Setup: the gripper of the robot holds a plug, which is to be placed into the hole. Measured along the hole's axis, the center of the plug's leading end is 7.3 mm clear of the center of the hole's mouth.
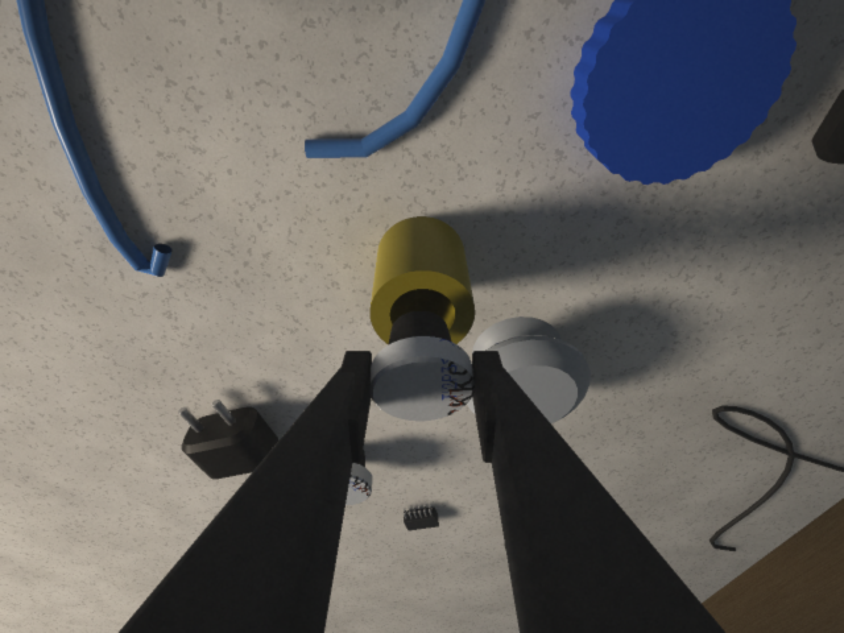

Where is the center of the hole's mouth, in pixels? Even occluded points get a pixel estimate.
(422, 315)

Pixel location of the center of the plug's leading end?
(419, 331)

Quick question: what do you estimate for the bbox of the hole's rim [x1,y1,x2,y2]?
[389, 288, 454, 340]

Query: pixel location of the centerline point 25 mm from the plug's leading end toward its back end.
(422, 393)

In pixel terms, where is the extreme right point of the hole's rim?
(455, 315)

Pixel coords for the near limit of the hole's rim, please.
(422, 288)

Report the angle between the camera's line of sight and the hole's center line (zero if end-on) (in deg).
37°

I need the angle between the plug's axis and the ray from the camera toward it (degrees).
46°

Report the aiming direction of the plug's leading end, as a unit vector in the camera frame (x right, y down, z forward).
[-0.04, -0.70, 0.72]

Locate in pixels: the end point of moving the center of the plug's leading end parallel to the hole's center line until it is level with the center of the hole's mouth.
(419, 318)

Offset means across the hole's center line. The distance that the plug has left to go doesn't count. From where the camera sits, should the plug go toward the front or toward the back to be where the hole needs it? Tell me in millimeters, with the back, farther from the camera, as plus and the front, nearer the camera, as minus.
-1.0 mm

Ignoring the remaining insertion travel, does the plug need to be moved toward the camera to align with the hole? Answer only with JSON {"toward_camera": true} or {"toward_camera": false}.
{"toward_camera": true}

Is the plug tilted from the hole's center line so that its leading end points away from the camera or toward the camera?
toward

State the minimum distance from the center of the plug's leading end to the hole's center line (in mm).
1.5 mm
